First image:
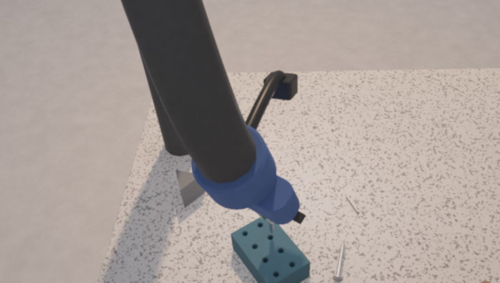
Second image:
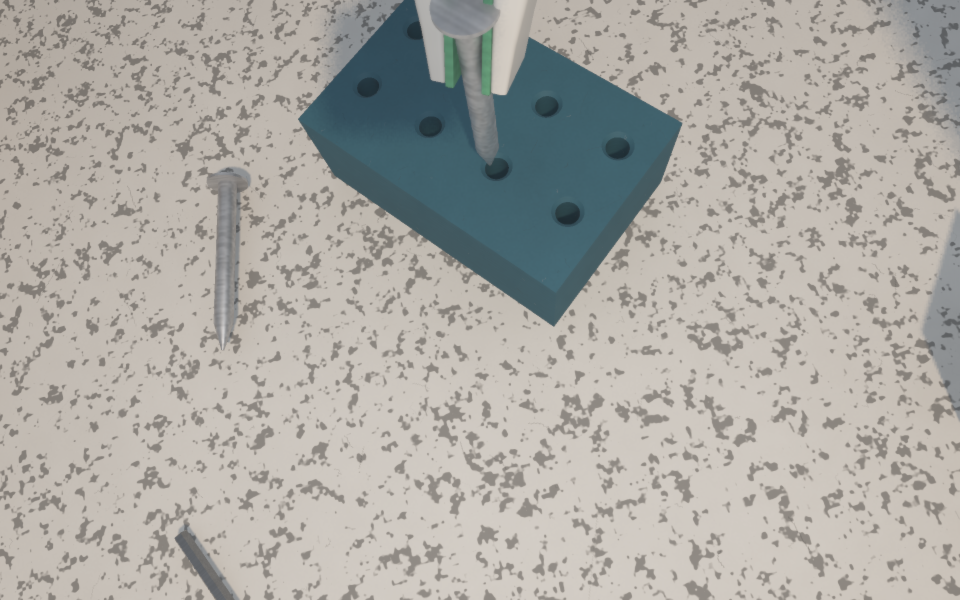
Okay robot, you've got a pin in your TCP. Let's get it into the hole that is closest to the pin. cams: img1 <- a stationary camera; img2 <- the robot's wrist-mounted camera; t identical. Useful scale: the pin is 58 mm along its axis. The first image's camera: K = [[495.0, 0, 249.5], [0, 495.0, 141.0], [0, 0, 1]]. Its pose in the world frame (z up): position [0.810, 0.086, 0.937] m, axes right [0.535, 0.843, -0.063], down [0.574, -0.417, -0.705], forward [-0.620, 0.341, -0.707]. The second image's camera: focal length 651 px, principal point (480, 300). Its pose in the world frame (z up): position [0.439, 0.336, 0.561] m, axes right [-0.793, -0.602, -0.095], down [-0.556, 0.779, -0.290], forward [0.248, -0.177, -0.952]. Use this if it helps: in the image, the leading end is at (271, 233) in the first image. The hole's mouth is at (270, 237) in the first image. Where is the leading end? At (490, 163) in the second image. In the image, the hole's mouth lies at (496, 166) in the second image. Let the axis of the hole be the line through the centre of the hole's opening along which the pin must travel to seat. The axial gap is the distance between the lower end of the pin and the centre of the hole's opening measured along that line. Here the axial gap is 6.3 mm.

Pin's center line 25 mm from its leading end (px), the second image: (481, 110)
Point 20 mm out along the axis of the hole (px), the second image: (490, 127)
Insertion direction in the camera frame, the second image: [0.09, 0.29, 0.95]
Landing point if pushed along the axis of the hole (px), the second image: (491, 175)
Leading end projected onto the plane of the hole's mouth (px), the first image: (271, 236)
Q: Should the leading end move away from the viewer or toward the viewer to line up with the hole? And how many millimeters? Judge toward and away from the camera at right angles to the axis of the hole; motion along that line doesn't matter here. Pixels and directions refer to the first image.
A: 1.9 mm toward
